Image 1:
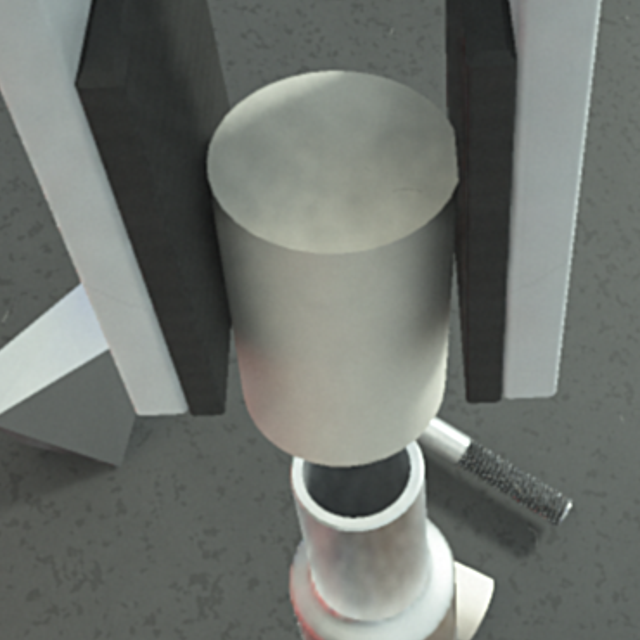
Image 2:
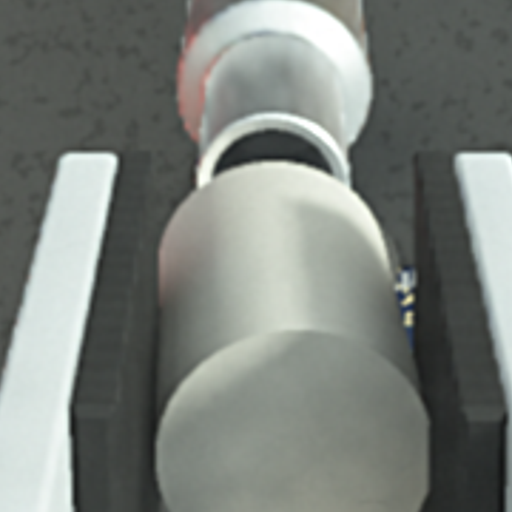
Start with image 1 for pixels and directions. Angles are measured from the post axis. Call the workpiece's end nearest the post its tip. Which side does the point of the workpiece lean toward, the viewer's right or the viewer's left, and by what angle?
The viewer's left, 3°
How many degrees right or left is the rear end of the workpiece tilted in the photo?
3° right.
